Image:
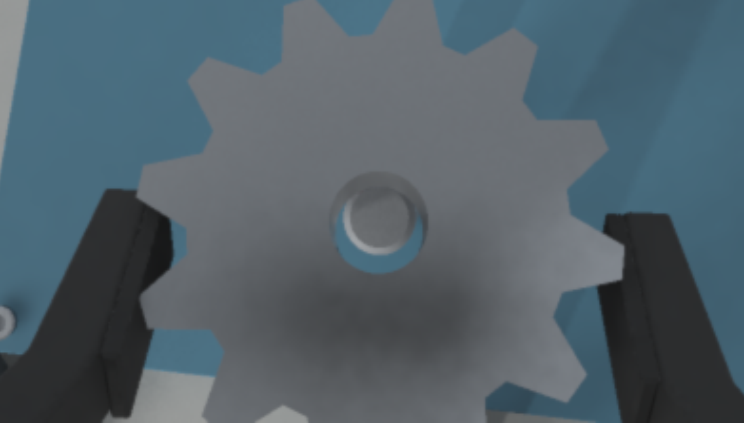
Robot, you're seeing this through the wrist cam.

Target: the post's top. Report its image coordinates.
x=379, y=217

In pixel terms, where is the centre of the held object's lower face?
x=379, y=231

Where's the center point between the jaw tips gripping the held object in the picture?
x=385, y=232

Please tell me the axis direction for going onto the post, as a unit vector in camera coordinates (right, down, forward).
[0.05, 0.20, 0.98]

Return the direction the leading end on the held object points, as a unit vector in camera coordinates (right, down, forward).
[0.00, 0.31, 0.95]

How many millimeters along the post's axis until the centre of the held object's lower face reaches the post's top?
Hard to tell from nearly end-on: roughly 7 to 24 mm. A side view would settle it.

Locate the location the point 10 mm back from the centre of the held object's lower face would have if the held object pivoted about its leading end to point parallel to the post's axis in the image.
x=375, y=235

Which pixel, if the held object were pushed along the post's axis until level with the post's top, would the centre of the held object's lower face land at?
x=382, y=227

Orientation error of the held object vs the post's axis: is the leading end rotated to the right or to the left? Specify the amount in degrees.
3° left

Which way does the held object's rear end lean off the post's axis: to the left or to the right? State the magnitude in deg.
3° right

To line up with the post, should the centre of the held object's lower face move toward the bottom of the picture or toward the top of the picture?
up

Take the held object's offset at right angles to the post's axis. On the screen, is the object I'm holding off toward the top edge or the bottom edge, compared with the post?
bottom

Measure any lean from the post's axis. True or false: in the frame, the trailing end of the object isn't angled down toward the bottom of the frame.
True

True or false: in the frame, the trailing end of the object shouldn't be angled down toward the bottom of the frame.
False
